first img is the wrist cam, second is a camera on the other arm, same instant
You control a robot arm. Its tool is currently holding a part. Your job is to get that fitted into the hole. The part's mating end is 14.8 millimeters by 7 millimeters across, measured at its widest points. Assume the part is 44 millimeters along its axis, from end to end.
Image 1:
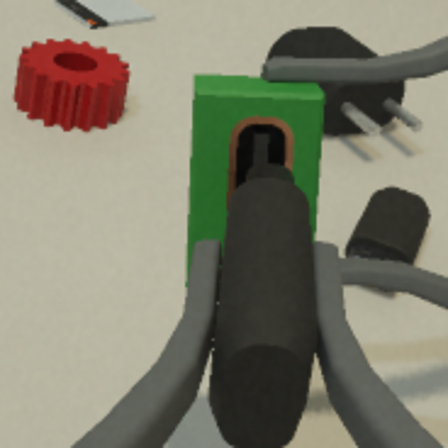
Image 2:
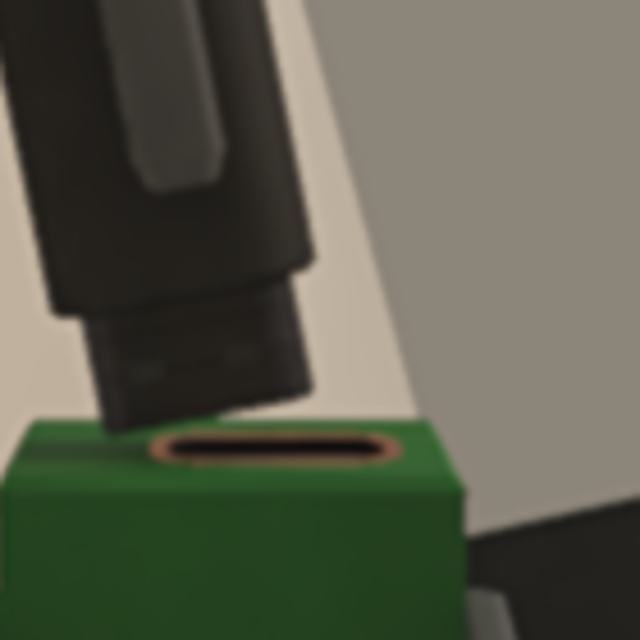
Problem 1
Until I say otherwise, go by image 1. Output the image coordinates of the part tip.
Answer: [266, 208]
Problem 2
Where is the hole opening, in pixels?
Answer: [260, 173]
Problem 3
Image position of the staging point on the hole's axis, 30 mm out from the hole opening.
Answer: [276, 235]
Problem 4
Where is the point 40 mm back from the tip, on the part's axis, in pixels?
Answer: [262, 377]
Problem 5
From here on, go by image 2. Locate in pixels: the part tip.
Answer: [209, 412]
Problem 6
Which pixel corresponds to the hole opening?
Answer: [275, 447]
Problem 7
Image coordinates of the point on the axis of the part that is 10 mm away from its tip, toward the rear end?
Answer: [180, 270]
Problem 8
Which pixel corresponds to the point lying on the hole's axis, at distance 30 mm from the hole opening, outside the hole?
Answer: [277, 10]
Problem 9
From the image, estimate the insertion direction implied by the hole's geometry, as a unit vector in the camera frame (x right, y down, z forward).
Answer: [0.00, 0.99, 0.16]
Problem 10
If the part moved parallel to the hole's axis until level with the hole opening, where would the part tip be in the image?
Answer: [209, 451]
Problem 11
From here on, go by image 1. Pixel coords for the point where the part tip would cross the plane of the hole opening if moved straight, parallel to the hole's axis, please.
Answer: [264, 203]
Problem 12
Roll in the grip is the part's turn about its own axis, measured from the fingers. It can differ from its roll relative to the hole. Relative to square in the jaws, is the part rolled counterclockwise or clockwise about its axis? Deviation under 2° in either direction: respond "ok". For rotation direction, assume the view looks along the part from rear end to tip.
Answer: clockwise
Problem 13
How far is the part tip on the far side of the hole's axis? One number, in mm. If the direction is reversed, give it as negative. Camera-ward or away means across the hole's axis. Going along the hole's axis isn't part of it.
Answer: 4.6
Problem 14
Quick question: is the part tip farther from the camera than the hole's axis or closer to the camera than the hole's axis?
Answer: farther
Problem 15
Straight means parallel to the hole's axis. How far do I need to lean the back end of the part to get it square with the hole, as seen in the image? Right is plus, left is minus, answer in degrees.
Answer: 7°
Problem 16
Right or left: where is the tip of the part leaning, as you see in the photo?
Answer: right
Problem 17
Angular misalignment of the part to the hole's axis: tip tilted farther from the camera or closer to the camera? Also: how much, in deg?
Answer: closer, 10°
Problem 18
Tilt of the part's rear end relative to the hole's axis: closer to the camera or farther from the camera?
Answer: farther
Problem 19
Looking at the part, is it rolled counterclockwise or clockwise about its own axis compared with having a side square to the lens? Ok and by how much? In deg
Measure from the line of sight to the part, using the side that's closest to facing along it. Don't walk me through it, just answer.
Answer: clockwise, 6°
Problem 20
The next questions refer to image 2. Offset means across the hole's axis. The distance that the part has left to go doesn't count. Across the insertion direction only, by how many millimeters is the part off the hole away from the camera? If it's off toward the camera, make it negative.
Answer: -1.0 mm
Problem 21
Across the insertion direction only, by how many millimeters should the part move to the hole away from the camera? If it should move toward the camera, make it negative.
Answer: +1.0 mm
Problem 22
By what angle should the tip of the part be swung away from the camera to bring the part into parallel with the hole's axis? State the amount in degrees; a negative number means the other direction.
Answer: 4
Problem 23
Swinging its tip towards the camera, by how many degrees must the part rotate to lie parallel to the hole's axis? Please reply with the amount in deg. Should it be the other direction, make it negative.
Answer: -4
